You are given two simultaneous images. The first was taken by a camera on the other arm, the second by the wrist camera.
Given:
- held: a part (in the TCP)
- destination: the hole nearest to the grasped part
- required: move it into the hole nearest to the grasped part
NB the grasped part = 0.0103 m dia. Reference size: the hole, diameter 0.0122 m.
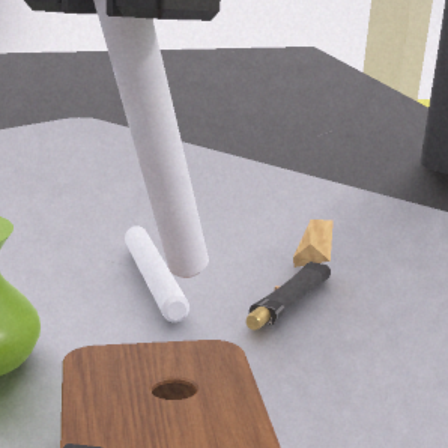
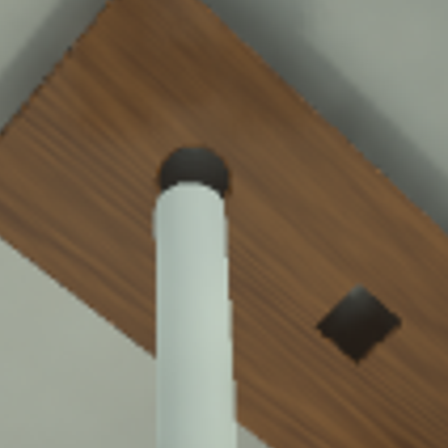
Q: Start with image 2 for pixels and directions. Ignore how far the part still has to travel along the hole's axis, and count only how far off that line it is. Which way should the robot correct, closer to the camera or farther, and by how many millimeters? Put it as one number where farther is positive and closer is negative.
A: +8.4 mm
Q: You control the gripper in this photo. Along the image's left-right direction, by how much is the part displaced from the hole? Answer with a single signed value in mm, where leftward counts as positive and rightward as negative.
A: +0.9 mm
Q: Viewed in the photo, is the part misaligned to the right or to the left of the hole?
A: Left
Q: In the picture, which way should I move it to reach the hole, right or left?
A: right
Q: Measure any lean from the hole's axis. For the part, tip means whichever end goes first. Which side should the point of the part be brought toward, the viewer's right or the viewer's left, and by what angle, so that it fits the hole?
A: The viewer's left, 2°
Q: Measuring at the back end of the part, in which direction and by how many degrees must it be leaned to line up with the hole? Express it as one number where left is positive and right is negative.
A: -2°
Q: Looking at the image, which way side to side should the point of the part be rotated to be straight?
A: Left
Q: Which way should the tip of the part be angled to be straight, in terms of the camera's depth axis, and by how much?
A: Away from the camera, 19°
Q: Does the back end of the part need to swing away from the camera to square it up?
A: No
